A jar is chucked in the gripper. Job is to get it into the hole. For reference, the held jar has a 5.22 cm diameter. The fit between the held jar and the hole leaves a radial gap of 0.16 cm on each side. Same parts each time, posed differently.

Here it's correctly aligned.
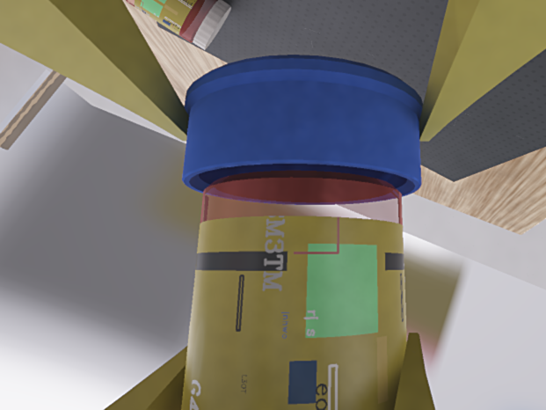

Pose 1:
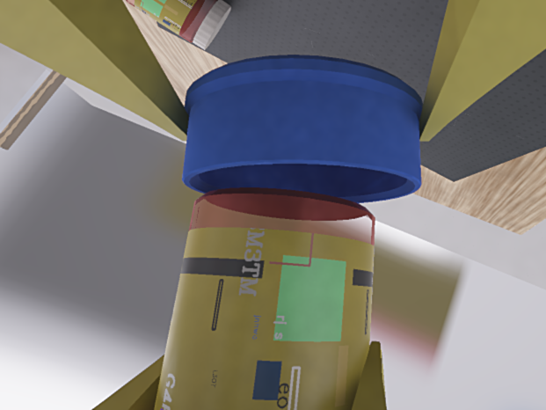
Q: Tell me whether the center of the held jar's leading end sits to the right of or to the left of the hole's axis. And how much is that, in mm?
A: Left, 5 mm
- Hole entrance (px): [305, 189]

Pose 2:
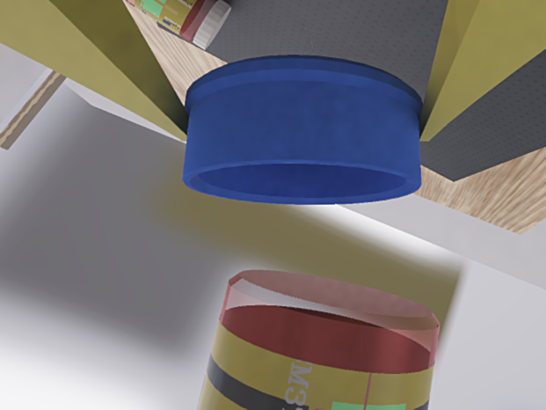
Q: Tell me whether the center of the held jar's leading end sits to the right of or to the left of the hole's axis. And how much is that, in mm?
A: Right, 8 mm
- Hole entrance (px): [305, 189]

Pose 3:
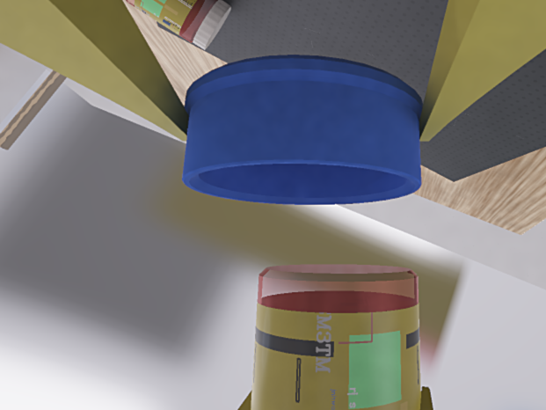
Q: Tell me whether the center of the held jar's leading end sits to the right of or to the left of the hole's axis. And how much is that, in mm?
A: Right, 11 mm
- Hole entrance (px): [305, 189]

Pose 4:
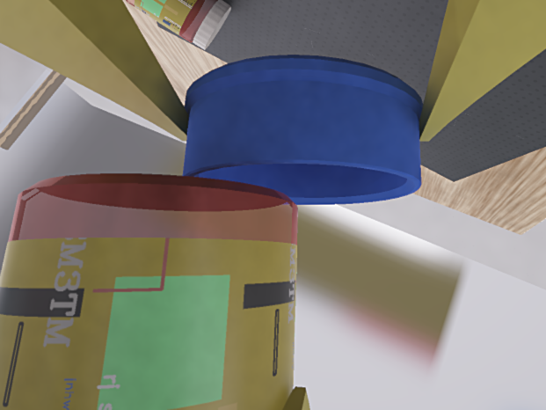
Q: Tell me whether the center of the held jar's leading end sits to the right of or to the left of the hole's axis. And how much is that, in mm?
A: Left, 30 mm
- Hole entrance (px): [305, 189]

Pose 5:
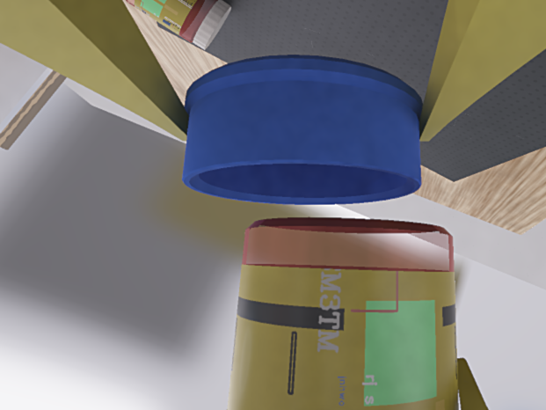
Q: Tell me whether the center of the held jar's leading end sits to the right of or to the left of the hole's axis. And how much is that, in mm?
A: Right, 12 mm
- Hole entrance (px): [305, 189]

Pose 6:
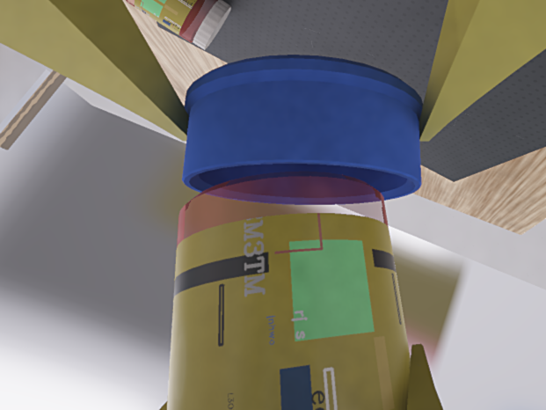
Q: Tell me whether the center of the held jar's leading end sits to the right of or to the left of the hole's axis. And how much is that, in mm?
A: Left, 5 mm
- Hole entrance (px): [305, 189]

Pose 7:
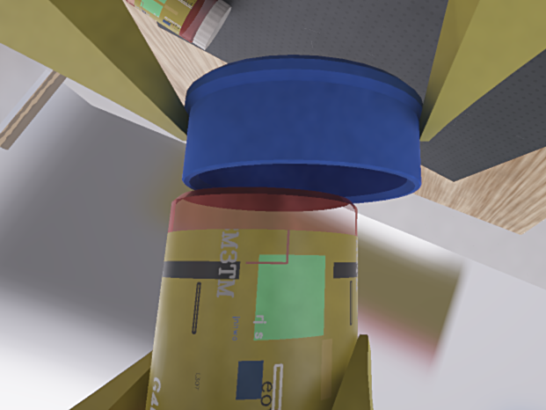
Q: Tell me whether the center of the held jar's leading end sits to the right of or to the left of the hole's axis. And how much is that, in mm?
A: Left, 10 mm
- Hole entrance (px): [305, 189]
